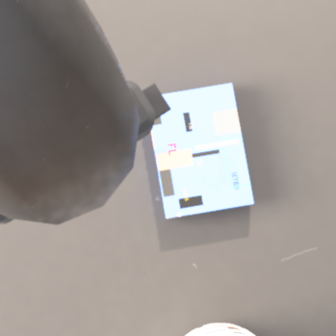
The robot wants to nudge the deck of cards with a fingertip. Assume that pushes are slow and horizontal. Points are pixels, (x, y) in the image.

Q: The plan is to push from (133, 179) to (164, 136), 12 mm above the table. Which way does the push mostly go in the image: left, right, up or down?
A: up

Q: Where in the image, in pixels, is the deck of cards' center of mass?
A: (198, 151)

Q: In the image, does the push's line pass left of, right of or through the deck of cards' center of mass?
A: Left of it

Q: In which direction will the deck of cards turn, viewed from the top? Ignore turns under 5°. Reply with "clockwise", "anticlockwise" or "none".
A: clockwise
